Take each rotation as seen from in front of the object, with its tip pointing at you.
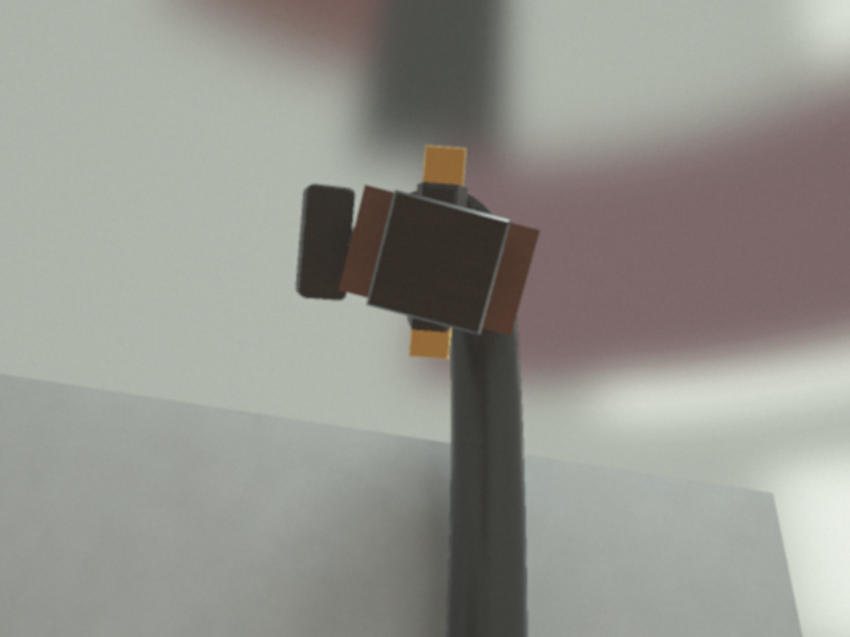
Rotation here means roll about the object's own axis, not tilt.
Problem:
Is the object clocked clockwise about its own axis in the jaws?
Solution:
yes

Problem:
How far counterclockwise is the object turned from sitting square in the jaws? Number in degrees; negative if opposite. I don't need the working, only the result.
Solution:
-10.0
